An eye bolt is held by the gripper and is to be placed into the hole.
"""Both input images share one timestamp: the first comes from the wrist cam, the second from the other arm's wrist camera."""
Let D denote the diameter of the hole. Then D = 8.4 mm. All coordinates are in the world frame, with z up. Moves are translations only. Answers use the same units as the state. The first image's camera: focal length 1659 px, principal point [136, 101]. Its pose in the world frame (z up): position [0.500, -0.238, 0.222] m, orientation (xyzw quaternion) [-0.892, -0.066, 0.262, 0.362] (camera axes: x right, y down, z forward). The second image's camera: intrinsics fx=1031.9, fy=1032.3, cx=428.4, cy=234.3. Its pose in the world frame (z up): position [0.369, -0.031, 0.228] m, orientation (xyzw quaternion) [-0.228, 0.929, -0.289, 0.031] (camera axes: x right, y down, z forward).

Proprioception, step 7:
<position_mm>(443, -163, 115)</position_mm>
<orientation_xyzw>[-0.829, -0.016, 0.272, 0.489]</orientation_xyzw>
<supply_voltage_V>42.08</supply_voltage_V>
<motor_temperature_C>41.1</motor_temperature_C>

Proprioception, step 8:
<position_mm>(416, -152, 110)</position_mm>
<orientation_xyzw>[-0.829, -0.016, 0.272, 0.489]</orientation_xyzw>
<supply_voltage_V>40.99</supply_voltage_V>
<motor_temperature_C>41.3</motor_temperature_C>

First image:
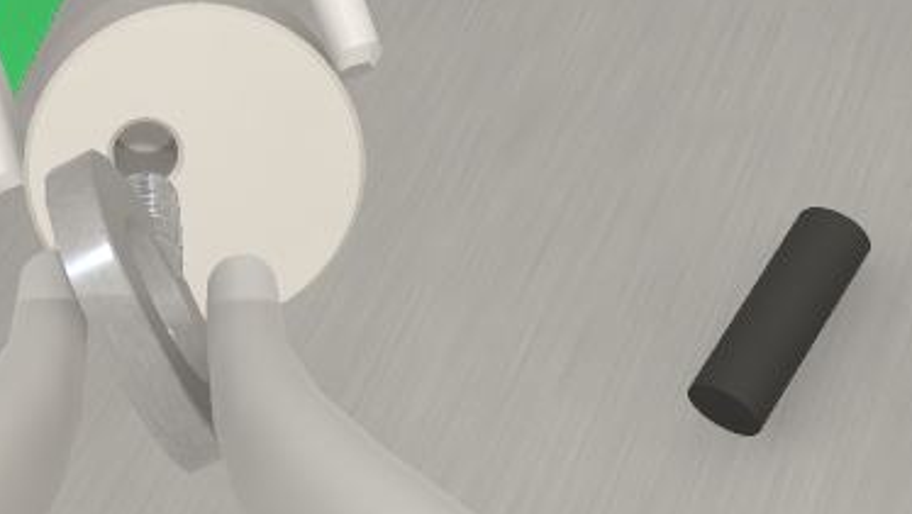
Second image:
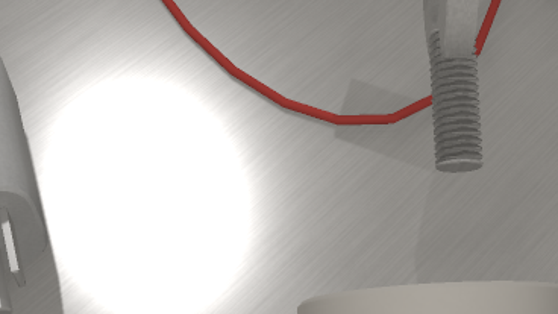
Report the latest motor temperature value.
41.3 C

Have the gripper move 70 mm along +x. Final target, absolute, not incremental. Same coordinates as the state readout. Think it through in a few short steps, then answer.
Now at (416, -152, 110)
Move by (70, 0, 0)
x: 416 + 70 = 486
y: -152 + 0 = -152
z: 110 + 0 = 110
Answer: (486, -152, 110)
